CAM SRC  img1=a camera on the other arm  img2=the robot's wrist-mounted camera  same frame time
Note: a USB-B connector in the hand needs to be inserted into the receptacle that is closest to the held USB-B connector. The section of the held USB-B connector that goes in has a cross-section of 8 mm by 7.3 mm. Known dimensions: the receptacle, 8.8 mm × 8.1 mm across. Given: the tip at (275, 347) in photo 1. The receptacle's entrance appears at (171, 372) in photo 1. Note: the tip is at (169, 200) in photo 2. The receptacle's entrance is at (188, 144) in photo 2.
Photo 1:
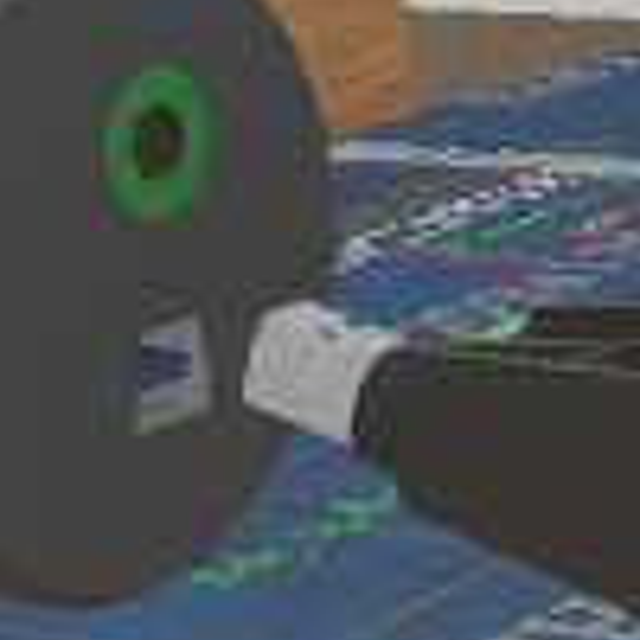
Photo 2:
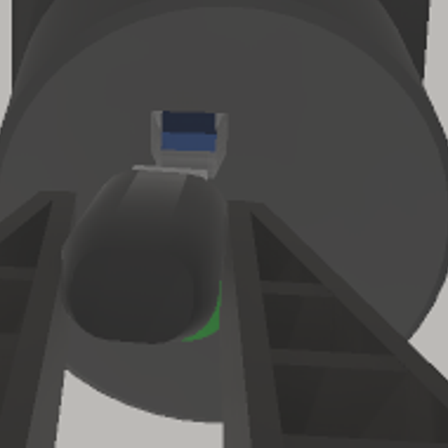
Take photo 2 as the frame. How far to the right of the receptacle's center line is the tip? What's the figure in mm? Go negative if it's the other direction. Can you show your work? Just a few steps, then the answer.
Tip at (169, 200), receptacle at (188, 144)
Gap along the axis ≈ 9.5 mm
Pushed straight in, it lands at (170, 165)
Its miss has a component of 18.4 px to the left
Scale that way ≈ 8.63 px/mm
Offset = 18.4 / 8.63 = 2.1 mm
Answer: -2.1
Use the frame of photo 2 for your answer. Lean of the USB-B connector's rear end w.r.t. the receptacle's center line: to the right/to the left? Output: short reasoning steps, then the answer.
Tip at (169, 200)
30 mm back along its center line: (145, 260)
If it were straight, that would be at (166, 344)
The difference has a component of 20.9 px to the left
At about 11.22 px/mm, that's 20.9 / 11.22 = 1.9 mm
Its rear end leans asin(1.9 / 30) = 4° that way, so its tip points to the right
Answer: Left
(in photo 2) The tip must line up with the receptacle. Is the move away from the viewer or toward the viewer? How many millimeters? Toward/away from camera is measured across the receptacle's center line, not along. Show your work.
Photo 2: tip at (169, 200), receptacle at (188, 144)
Photo 1: tip at (275, 347), receptacle at (171, 372)
Let g be the gap along the axis, d the offset away from photo 2's camera, and s the offset to the right in photo 2
s ≈ -2.1 mm
In photo 2 it looks 6.1 mm out along the axis: 0.39 g + 0.92 d + 0.02 s = 6.1
In photo 1 it looks 8.0 mm out along the axis: 0.76 g - 0.21 d - 0.61 s = 8.0
Solving: g = 9.6 mm, d = 2.6 mm
Answer: 2.6 mm toward
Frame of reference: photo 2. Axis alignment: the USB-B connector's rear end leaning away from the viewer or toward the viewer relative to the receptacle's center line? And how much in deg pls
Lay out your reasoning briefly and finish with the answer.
If it were straight, the USB-B connector would be seen about 25° from end-on
It's seen about 11° from end-on
Its rear end leans 25 - 11 = 14° toward the viewer, so its tip points away from the viewer
Answer: 14° toward
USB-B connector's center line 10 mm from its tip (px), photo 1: (376, 388)
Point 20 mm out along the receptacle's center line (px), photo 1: (363, 397)
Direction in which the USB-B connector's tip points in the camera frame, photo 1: [-0.86, -0.31, 0.40]
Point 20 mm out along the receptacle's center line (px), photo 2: (189, 221)
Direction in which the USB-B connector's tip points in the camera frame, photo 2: [0.10, -0.01, 0.99]
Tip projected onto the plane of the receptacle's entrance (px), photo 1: (186, 336)
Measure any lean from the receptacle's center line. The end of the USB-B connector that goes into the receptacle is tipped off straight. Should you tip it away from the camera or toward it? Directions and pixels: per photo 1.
away
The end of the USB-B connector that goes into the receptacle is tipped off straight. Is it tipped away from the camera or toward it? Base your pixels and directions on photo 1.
toward
